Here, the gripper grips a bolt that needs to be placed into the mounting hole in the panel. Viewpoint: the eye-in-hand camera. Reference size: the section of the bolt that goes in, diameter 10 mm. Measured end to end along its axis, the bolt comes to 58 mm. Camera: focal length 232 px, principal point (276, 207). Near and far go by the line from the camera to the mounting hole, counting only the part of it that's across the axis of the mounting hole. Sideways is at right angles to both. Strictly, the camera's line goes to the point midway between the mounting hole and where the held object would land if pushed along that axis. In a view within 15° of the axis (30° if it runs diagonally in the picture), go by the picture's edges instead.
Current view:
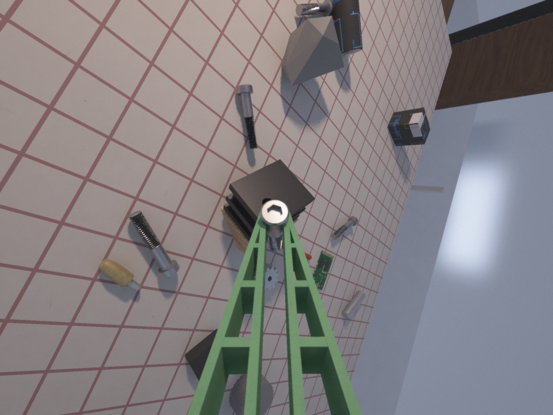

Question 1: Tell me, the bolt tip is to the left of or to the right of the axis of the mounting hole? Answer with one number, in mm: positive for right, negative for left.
24.0
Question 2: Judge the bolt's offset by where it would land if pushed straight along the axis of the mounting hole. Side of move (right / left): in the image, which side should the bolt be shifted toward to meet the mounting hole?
Left
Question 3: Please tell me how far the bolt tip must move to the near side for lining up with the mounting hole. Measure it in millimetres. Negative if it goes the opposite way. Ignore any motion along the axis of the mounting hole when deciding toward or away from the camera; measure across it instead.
-31.1
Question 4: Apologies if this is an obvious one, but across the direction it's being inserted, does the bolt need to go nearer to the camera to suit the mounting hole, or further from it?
further
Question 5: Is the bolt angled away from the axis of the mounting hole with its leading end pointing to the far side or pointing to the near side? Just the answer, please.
far side
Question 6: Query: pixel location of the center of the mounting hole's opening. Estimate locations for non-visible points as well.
(268, 203)
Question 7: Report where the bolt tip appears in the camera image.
(274, 245)
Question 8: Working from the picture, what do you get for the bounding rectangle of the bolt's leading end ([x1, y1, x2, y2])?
[268, 239, 281, 252]
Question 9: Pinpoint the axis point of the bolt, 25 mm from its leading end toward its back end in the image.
(274, 234)
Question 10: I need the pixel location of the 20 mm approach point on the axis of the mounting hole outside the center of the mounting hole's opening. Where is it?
(275, 190)
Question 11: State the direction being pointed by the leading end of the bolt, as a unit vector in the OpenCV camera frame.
[-0.01, 0.46, 0.89]
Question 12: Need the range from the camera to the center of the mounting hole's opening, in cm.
19.7 cm
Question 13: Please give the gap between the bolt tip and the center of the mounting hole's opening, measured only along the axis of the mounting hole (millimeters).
5.0
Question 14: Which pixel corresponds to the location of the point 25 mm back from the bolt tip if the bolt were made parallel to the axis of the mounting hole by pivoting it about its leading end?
(286, 233)
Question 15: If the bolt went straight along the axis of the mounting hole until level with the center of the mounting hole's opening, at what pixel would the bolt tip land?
(272, 248)
